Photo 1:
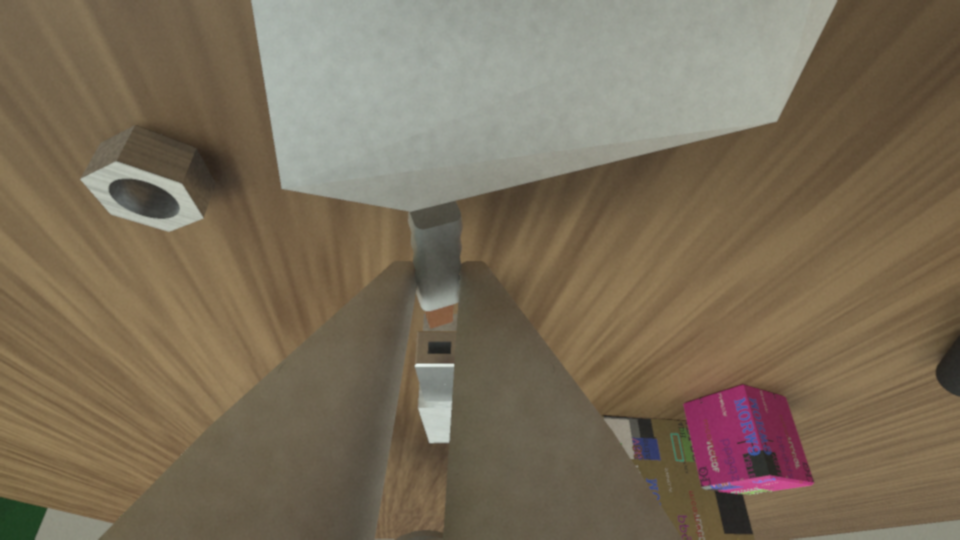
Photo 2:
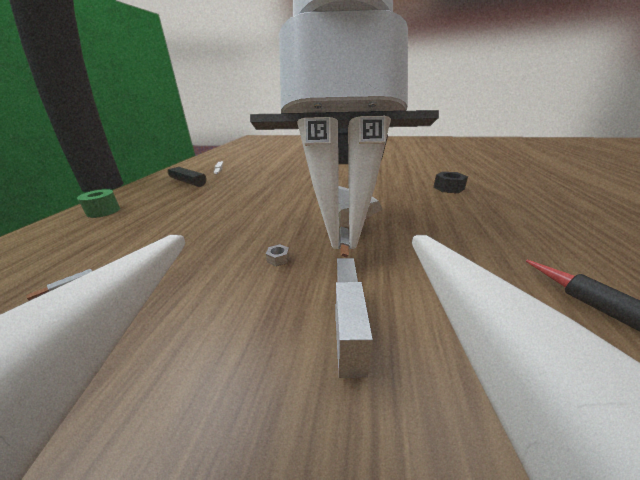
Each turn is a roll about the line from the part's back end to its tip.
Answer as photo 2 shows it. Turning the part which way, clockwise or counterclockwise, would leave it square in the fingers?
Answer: counterclockwise

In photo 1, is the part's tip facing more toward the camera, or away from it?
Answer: away

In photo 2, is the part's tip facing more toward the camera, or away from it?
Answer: toward
